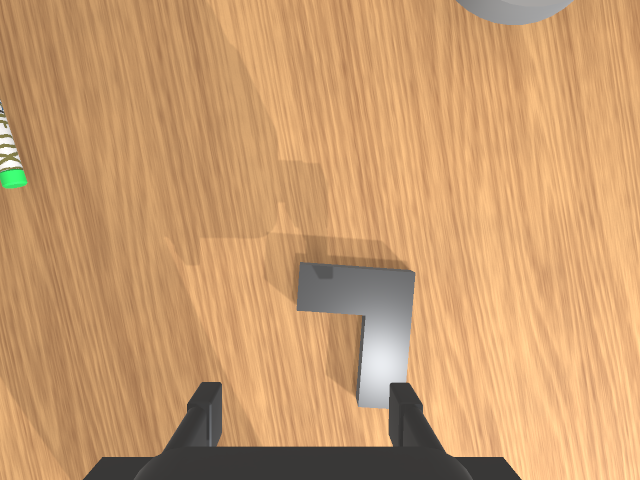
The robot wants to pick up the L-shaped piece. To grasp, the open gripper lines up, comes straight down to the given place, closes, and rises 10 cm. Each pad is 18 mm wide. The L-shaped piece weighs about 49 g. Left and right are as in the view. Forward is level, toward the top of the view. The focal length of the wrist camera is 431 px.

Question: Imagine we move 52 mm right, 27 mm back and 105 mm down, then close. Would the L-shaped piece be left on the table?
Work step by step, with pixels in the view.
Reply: Open fingertips: [341, 376] and [440, 376]
Their height above the table: 18 mm
Way in: clear.
Between the pads: nothing. They close 3 mm short of it.
Answer: Yes.

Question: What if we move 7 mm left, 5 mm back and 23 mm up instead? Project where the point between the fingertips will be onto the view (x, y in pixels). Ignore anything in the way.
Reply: [284, 455]

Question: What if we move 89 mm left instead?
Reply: [62, 411]
